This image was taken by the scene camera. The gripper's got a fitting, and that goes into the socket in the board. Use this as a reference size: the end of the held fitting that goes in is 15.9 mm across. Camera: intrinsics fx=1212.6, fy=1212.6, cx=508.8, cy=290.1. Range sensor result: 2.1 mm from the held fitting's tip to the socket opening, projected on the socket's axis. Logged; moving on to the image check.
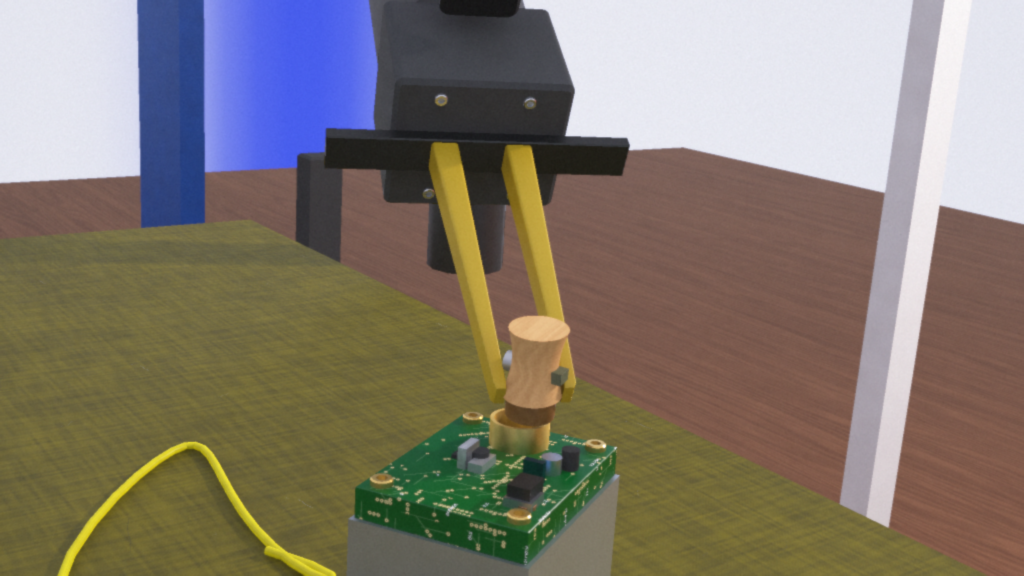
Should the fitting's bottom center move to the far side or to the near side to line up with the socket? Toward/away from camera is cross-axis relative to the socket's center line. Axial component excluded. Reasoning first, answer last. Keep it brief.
Bottom at [529, 415], socket at [520, 418]
Gap along the axis ≈ 2.1 mm
Pushed straight in, it lands at [528, 421]
Its miss has a component of 2.6 px to the near side
Scale that way ≈ 1.15 px/mm
Offset = 2.6 / 1.15 = 2.3 mm
Answer: far side
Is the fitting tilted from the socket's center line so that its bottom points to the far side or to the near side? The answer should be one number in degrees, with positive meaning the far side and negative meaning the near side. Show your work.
Bottom at [529, 415]
20 mm back along its center line: [535, 357]
If it were straight, that would be at [533, 355]
The difference has a component of 1.8 px to the near side
At about 1.01 px/mm, that's 1.8 / 1.01 = 1.8 mm
Its rear end leans asin(1.8 / 20) = 5° that way, so its bottom points to the far side
Answer: 5
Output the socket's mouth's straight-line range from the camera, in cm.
38.8 cm
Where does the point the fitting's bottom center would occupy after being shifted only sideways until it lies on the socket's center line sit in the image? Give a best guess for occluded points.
[520, 412]
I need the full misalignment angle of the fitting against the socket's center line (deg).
6
